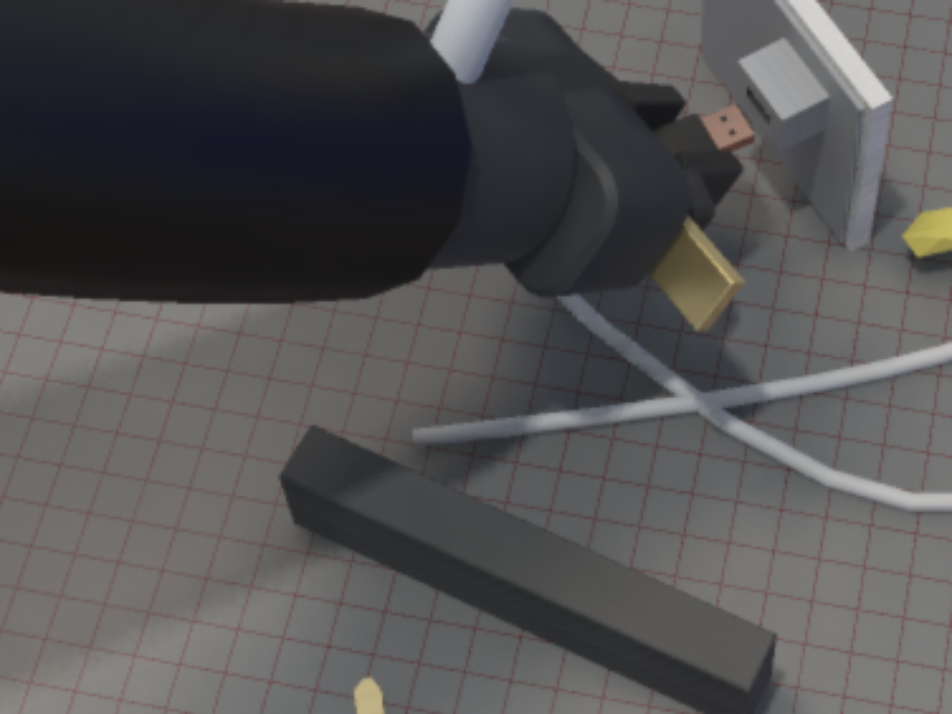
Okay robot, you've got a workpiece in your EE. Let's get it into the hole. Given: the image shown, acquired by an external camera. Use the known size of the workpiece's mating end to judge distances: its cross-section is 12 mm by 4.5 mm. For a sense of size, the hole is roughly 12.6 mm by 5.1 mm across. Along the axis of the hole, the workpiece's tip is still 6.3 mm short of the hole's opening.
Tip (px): (745, 122)
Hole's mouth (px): (758, 106)
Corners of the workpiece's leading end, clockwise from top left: (736, 103), (755, 134), (754, 142), (735, 111)
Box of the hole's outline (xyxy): [746, 86, 770, 126]
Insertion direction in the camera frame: [0.86, -0.44, 0.26]
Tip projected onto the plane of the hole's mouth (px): (764, 113)
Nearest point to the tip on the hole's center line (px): (740, 115)
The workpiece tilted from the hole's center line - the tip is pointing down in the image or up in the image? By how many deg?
4° down
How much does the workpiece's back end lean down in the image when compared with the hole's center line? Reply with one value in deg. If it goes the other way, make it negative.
-4
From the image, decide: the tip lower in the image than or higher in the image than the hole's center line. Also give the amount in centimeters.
0.26 cm lower
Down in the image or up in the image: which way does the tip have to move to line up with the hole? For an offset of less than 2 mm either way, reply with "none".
Up
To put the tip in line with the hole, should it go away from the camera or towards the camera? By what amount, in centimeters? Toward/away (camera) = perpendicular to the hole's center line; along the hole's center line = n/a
Can't tell exactly from this view: somewhere between 0.60 cm towards and 0.40 cm away. A closer look or another angle would help.
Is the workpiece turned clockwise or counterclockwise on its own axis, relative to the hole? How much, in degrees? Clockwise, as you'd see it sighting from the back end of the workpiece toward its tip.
Hard to tell from this view: probably between 21° clockwise and 8° counterclockwise. A closer look or another angle would help.
